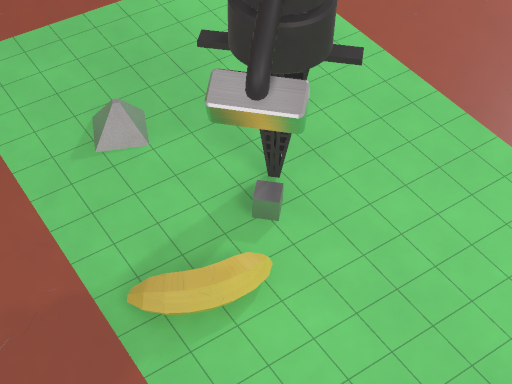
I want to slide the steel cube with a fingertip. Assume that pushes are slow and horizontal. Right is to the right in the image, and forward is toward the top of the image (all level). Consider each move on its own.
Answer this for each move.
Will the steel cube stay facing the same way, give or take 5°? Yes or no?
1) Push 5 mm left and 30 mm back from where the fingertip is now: Yes
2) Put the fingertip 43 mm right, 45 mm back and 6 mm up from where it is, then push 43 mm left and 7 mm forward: Yes
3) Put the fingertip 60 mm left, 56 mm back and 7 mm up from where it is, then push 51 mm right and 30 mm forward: No
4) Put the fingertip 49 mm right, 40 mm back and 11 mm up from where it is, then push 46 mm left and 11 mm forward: No
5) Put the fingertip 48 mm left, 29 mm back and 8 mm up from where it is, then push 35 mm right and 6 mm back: Yes
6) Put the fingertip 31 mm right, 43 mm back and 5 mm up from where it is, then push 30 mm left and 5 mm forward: Yes
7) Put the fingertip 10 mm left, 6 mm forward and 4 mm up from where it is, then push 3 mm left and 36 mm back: No
